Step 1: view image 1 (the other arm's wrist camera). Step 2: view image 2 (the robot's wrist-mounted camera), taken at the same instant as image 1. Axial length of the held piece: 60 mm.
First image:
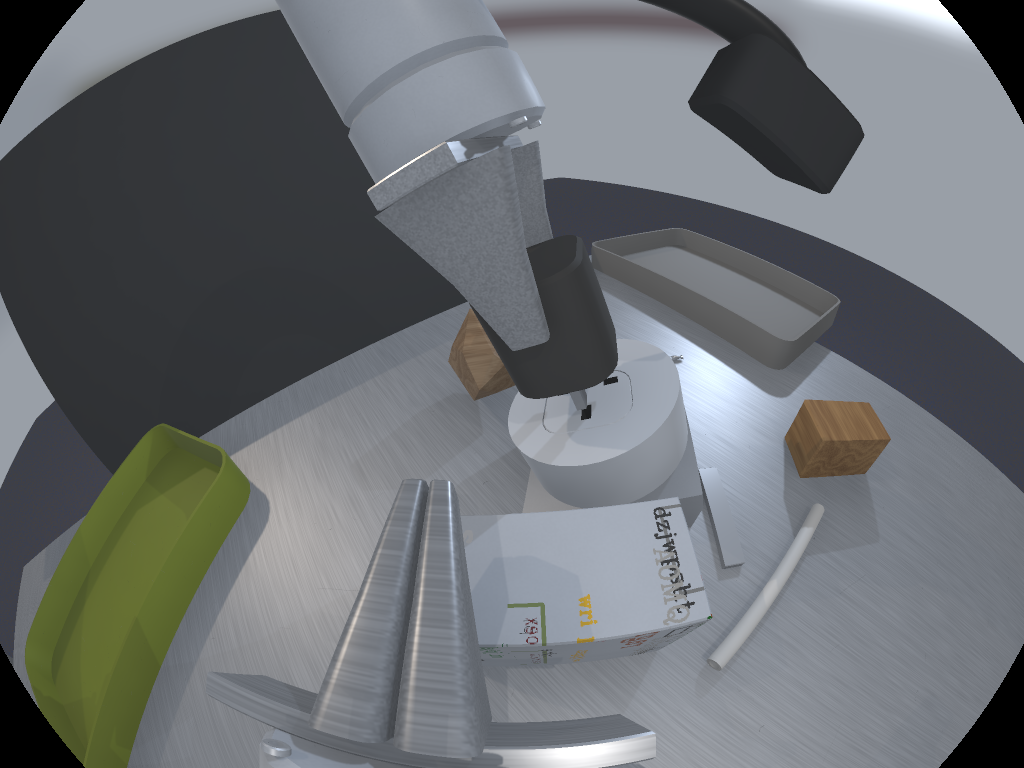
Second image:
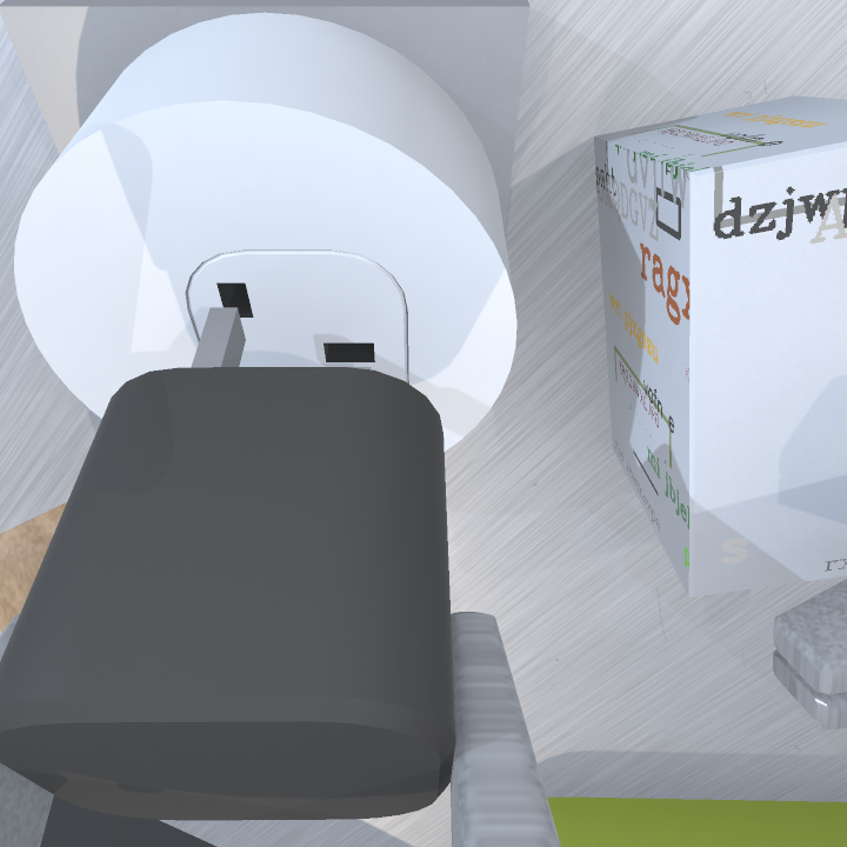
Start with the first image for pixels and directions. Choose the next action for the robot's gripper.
It's lined up and straight, so slide it straight in.
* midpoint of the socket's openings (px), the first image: (586, 400)
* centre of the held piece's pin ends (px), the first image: (583, 391)
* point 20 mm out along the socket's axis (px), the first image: (571, 364)
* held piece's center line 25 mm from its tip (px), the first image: (563, 344)
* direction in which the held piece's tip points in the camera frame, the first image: [0.42, 0.73, 0.53]
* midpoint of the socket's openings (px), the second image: (305, 352)
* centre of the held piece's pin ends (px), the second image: (301, 374)
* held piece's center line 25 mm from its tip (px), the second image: (281, 499)
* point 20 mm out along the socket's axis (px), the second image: (289, 443)
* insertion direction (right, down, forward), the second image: [0.00, -0.75, 0.66]
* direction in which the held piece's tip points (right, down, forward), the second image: [-0.01, -0.75, 0.66]
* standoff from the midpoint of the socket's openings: 5.2 mm
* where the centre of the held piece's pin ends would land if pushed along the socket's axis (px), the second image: (305, 352)
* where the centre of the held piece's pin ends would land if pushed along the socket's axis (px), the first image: (586, 400)
